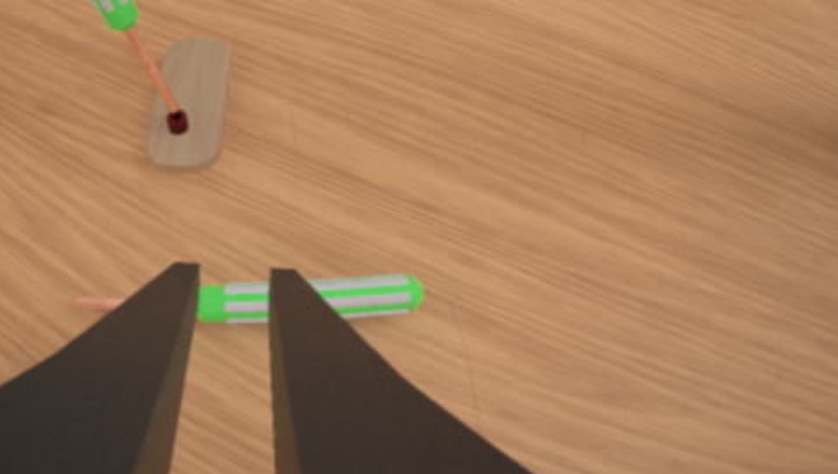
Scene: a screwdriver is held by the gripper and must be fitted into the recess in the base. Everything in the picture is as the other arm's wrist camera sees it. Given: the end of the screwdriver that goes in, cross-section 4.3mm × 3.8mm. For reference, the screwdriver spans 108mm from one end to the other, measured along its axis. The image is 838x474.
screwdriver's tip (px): (174, 109)
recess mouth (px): (176, 116)
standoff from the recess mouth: 3.9 mm
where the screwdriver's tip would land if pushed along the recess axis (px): (176, 116)
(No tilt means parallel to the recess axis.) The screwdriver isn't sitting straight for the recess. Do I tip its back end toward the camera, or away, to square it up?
Toward
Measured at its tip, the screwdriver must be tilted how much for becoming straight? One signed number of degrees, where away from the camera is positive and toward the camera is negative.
+14°
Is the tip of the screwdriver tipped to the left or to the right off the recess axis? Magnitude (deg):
right, 16°
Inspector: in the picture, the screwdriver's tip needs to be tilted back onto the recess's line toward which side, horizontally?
Left
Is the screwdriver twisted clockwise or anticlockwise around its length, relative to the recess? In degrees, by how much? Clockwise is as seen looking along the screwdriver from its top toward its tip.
Unclear from this view: somewhere between 34° clockwise and 14° anticlockwise. A closer look or another angle would help.
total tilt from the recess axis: 21°
